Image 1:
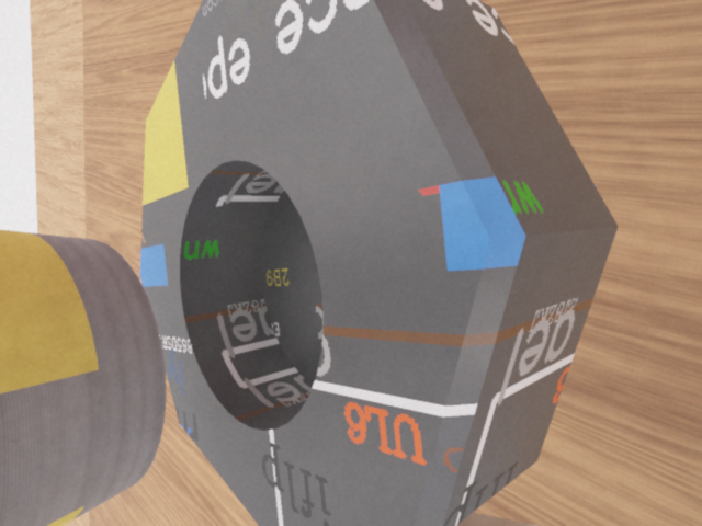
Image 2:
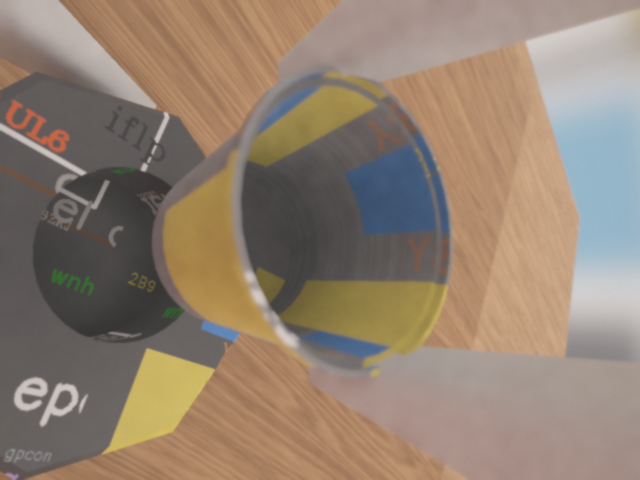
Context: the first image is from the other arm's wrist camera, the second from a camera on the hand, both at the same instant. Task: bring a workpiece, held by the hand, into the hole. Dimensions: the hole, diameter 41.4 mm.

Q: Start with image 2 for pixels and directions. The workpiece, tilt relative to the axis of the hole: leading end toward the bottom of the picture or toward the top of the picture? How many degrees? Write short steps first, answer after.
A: Leading end at [230, 244]
30 mm back along its center line: [310, 229]
If it were straight, that would be at [329, 237]
The difference has a component of 9.4 px toward the top of the picture
At about 5.18 px/mm, that's 9.4 / 5.18 = 1.8 mm
Its back end leans asin(1.8 / 30) = 3° that way, so its leading end points toward the bottom of the picture
So: 3 deg down
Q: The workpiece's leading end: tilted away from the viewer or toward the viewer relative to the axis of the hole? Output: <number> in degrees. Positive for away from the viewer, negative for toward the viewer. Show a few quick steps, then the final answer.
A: If it were straight, the workpiece would be seen about 40° from end-on
It's seen about 30° from end-on
Its back end leans 40 - 30 = 10° toward the viewer, so its leading end points away from the viewer
So: +10
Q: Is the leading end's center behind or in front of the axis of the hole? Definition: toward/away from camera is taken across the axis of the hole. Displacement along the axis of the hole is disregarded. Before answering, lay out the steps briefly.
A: Image 2: leading end at [230, 244], hole at [131, 254]
Image 1: leading end at [94, 363], hole at [237, 296]
Let g be the gap along the axis, d the offset away from image 2's camera, and s the offset downward in image 2
s ≈ -0.6 mm
In image 2 it looks 21.8 mm out along the axis: 0.48 g + 0.88 d + 0.01 s = 21.8
In image 1 it looks 22.1 mm out along the axis: 0.87 g + 0.45 d + 0.2 s = 22.1
Solving: g = 17.7 mm, d = 15.1 mm
So: behind
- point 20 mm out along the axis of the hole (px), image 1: [97, 317]
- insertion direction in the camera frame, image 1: [0.73, -0.09, 0.68]
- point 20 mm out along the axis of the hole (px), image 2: [180, 251]
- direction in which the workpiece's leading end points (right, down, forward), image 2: [-0.66, 0.10, 0.75]
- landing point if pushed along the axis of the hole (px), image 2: [186, 247]
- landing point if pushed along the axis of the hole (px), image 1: [203, 340]
